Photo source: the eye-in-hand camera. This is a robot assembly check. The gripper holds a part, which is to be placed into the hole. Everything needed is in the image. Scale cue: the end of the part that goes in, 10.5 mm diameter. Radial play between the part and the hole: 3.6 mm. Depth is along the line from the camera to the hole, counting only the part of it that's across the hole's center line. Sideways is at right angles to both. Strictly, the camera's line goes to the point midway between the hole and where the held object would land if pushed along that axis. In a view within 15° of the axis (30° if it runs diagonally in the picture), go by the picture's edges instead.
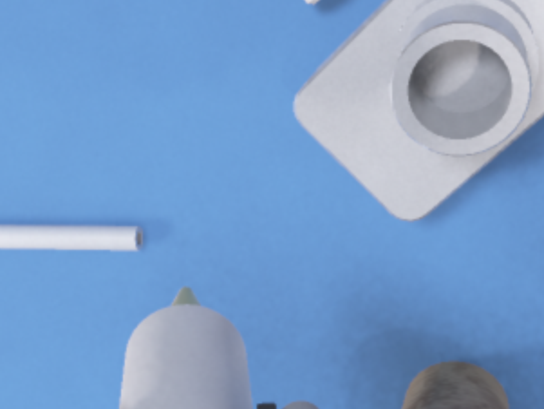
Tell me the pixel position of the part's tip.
(186, 292)

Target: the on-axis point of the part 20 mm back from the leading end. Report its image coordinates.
(186, 352)

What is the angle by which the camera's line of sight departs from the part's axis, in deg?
24

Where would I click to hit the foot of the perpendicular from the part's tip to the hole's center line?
(450, 155)

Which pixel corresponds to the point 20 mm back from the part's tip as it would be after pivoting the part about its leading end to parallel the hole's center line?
(146, 349)

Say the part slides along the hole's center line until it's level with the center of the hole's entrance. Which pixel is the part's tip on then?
(247, 205)

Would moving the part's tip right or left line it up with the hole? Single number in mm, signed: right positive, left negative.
25.4

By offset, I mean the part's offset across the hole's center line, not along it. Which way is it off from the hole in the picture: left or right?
Left

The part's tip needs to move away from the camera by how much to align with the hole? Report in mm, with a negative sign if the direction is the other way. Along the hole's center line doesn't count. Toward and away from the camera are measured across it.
-36.7

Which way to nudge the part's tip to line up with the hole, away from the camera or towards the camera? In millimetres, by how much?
36.7 mm towards

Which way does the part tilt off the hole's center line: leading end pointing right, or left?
Left

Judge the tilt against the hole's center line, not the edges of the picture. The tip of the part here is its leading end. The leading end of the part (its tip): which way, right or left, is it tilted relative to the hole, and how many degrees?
Left, 15°
